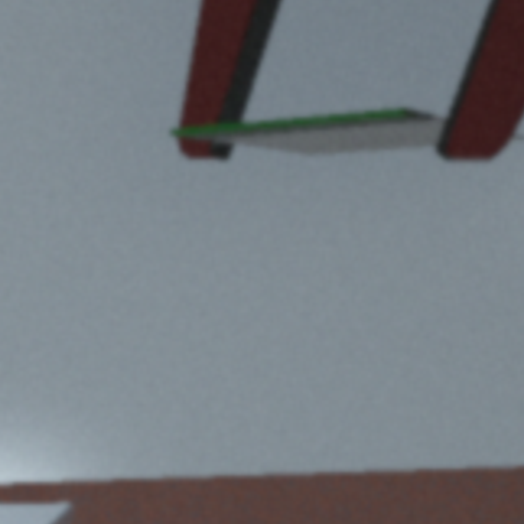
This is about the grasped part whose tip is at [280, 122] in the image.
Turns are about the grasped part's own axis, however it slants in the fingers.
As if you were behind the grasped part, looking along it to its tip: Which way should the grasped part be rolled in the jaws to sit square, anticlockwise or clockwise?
anticlockwise
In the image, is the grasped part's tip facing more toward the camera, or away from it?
toward
